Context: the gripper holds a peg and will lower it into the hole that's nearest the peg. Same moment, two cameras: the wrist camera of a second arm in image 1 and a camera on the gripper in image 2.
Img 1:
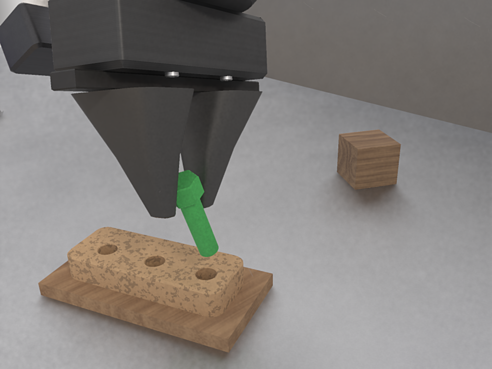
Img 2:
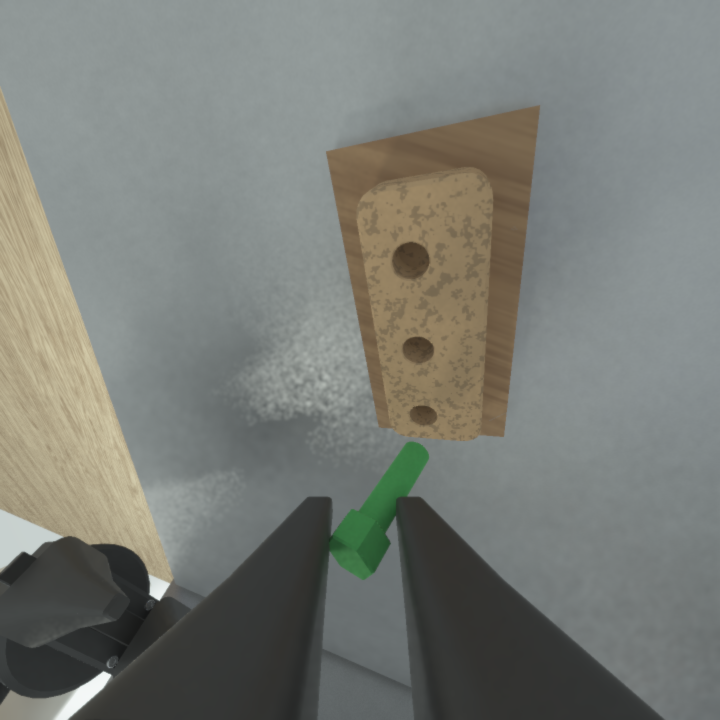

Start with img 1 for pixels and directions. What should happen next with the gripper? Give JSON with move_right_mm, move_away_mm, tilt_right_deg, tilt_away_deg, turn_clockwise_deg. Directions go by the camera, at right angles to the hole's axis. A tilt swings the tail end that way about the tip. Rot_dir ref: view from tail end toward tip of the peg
{"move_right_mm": -2.3, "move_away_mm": 1.9, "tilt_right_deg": 14, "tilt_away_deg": 12, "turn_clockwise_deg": 0}
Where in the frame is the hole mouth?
(206, 273)
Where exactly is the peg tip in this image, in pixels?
(209, 251)
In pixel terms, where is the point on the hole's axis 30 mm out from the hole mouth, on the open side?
(202, 215)
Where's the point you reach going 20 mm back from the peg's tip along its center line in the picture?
(196, 219)
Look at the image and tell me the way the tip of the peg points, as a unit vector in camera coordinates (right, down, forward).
[0.24, 0.76, 0.60]
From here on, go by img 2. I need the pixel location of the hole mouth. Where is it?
(423, 416)
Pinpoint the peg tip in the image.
(418, 449)
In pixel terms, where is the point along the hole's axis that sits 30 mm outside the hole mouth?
(412, 490)
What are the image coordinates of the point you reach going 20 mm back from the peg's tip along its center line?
(389, 494)
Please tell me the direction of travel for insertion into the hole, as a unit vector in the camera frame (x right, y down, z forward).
[0.27, -0.58, 0.77]
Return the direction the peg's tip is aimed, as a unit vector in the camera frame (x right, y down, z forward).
[0.55, -0.46, 0.70]
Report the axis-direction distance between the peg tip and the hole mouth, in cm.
1.28 cm
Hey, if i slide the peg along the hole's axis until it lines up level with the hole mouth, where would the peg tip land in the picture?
(422, 422)
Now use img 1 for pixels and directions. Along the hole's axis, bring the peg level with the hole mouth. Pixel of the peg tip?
(211, 275)
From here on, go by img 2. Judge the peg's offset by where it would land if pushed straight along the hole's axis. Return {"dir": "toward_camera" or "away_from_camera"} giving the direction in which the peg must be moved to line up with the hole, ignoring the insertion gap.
{"dir": "toward_camera"}
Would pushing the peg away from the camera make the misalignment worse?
Yes
